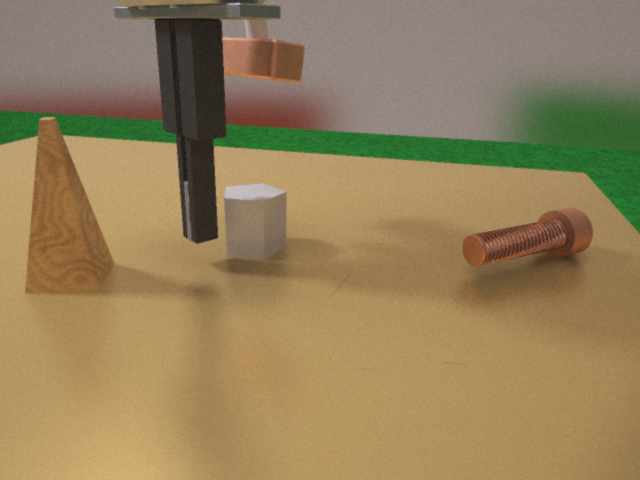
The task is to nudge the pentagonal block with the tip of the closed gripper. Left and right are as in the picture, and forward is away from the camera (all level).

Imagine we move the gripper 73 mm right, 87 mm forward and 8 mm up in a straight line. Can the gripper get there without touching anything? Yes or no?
No
